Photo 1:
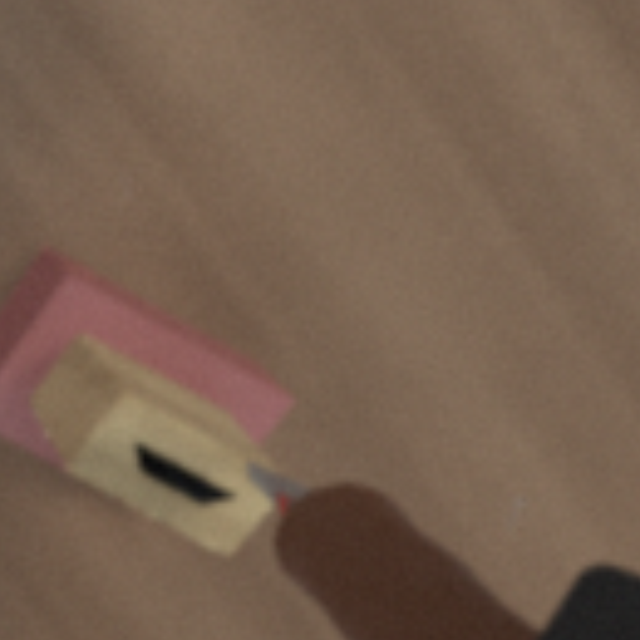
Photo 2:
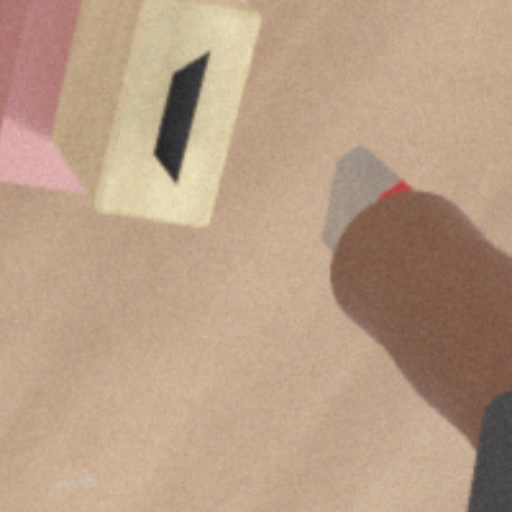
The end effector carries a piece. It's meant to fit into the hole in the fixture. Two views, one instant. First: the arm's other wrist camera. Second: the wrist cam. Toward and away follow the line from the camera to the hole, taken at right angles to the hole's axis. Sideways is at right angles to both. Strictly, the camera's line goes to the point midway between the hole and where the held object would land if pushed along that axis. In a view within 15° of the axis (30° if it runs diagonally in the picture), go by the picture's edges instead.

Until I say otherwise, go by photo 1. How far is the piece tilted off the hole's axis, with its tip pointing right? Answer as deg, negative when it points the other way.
-3
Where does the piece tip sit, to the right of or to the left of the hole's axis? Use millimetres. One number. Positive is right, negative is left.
5.7
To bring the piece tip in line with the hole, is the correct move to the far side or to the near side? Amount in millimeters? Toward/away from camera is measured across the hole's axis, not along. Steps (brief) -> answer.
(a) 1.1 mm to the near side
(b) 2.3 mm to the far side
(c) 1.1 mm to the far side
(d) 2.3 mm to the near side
Photo 1: tip at x=286, y=485, hole at x=179, y=479
Photo 2: tip at x=338, y=200, hole at x=178, y=116
Let g be the gap along the axis, d the offset away from photo 1's camera, and s the offset to the right in photo 1
s ≈ 5.7 mm
In photo 1 it looks 3.8 mm out along the axis: 0.56 g + 0.83 d - 0.03 s = 3.8
In photo 2 it looks 4.0 mm across the axis (right is positive): -0.94 d + 0.33 s = 4.0
Solving: g = 10.4 mm, d = -2.3 mm
Final answer: b
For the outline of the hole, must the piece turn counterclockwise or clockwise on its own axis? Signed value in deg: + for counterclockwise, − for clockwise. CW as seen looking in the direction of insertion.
-5
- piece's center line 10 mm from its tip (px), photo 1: x=359, y=558
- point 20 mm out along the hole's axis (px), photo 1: x=286, y=631
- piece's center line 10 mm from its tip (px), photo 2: x=424, y=283
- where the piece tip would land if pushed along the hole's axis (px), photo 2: x=271, y=130
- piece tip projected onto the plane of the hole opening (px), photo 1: x=228, y=416
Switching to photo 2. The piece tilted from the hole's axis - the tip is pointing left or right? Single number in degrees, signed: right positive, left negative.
-3
